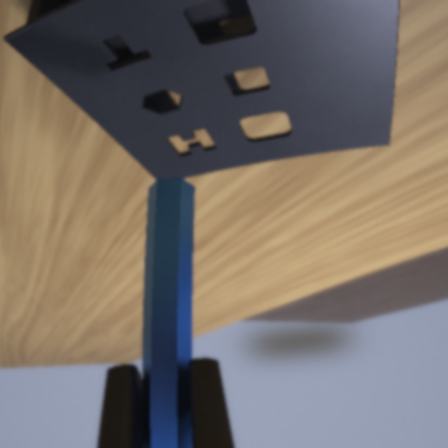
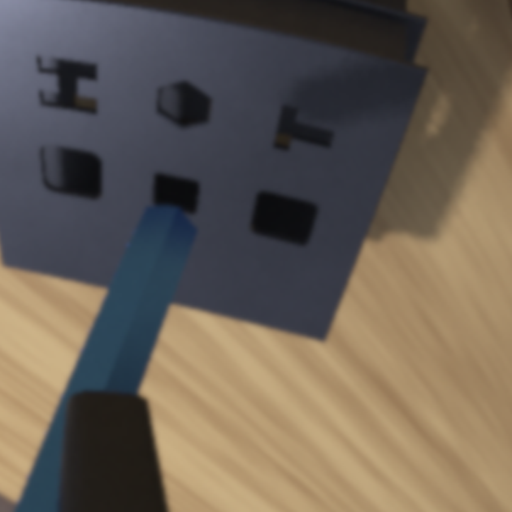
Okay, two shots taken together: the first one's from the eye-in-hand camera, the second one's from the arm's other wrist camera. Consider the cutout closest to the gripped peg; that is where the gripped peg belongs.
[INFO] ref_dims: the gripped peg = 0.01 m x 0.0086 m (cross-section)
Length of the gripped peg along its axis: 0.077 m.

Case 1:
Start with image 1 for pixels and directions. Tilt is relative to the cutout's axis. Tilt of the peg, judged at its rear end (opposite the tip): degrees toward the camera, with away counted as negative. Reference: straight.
-2°
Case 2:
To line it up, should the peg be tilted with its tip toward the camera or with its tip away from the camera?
Tilt it 2° with its tip away from the camera.
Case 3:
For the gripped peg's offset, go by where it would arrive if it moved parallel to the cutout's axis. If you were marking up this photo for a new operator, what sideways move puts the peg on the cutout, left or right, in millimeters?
Left, 1.7 mm
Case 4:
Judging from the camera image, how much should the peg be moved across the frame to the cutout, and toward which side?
1.7 mm toward the left
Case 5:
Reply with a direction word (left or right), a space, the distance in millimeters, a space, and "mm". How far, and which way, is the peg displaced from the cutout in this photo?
right 1.7 mm
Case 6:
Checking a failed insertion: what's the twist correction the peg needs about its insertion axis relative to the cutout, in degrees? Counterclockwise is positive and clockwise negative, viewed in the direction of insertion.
16°
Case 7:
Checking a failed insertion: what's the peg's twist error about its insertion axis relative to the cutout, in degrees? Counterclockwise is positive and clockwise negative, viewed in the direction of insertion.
-16°
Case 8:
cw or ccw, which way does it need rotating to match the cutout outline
ccw
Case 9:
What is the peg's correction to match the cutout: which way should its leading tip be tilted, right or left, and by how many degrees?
Left, 5 degrees
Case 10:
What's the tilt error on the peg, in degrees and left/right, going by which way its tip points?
5° right
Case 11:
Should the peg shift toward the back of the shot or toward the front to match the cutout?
Toward the back
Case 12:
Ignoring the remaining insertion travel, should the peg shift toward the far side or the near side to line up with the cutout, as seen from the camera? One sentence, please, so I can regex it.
It should shift toward the far side.
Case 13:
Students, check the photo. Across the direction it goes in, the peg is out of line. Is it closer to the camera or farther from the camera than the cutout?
Closer
